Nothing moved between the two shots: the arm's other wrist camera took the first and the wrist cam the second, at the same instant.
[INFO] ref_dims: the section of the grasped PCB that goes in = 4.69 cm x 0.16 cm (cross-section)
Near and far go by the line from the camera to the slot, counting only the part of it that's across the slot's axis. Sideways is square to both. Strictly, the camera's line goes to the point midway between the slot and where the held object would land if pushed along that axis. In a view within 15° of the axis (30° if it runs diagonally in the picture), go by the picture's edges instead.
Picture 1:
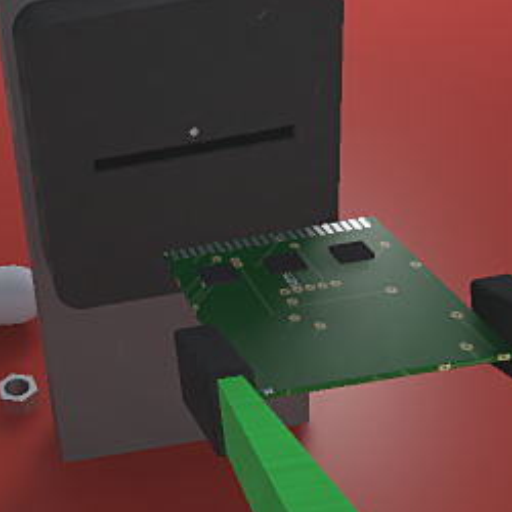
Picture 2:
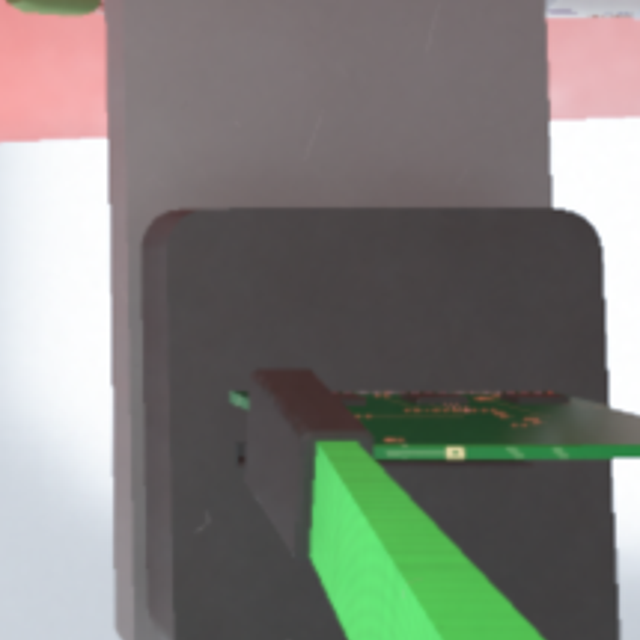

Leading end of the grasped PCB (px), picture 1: (267, 236)
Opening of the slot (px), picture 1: (194, 149)
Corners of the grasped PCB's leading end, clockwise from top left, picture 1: (164, 251), (370, 215), (370, 221), (165, 257)
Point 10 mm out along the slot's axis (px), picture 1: (208, 167)
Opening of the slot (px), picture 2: (384, 453)
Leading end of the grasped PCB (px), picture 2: (387, 395)
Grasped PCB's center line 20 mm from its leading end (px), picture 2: (445, 415)
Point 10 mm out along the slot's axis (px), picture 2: (409, 464)
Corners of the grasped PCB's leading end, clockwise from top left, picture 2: (233, 390), (542, 390), (542, 401), (233, 401)
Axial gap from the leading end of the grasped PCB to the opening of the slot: 23.3 mm
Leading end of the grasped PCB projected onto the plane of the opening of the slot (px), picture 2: (332, 377)
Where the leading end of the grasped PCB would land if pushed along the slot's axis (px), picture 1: (229, 188)
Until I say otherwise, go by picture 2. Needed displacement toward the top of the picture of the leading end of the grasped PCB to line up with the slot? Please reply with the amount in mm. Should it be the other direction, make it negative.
-8.7
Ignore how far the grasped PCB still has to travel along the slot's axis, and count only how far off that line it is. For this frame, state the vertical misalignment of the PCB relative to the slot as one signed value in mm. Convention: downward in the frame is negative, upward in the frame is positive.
+8.7 mm
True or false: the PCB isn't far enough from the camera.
True
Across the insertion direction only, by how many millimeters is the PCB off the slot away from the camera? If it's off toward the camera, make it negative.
-12.3 mm
